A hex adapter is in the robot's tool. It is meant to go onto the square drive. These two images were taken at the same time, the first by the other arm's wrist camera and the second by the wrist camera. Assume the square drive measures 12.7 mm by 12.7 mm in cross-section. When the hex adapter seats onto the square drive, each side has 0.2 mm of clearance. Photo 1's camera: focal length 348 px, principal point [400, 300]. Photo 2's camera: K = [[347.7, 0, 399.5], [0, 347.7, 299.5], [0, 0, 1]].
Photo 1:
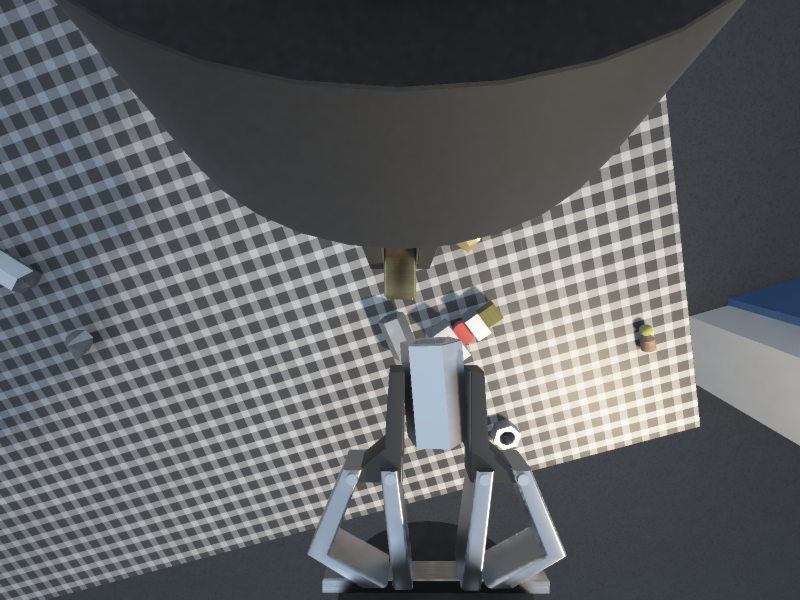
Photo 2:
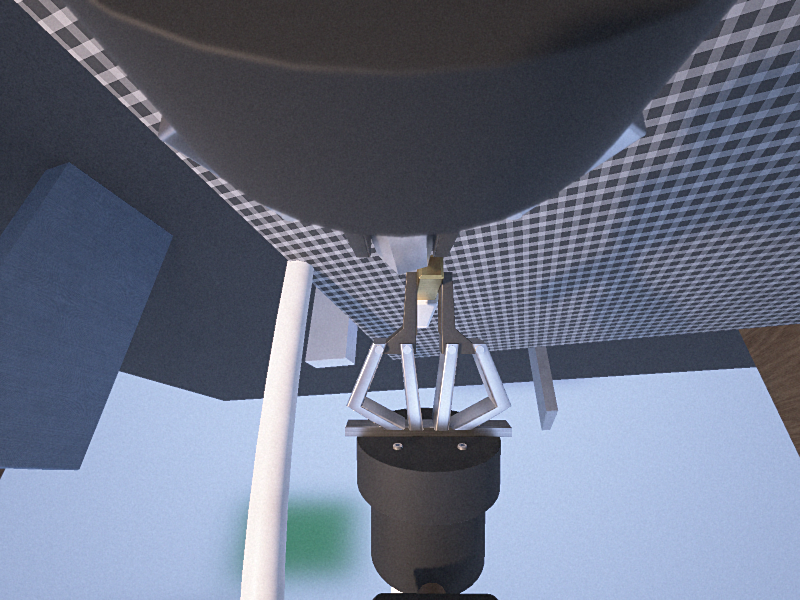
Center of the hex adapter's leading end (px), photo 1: [430, 341]
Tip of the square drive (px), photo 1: [399, 299]
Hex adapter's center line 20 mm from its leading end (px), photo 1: [433, 387]
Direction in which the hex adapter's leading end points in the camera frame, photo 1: [-0.08, -1.00, -0.02]
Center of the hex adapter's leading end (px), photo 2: [406, 247]
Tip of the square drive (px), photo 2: [431, 265]
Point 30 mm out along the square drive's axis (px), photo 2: [437, 241]
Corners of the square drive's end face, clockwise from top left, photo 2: [420, 255], [441, 255], [442, 275], [420, 275]
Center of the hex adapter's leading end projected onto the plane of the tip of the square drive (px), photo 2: [405, 261]
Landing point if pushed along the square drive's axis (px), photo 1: [430, 299]

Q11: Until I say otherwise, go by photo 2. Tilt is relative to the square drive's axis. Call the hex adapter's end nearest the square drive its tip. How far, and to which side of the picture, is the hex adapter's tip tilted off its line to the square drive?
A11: 5° to the right

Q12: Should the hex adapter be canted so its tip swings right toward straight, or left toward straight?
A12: Left

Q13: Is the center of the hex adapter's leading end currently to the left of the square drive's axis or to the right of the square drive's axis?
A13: Left

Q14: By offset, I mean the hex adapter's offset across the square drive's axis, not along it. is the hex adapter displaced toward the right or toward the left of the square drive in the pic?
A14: toward the left

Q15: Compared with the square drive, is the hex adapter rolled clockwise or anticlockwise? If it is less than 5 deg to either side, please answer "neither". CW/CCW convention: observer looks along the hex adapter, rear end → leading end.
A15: Anticlockwise

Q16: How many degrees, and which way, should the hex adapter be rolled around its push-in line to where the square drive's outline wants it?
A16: 15° clockwise.

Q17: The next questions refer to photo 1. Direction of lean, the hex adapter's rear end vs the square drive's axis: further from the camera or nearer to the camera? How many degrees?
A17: 0 deg
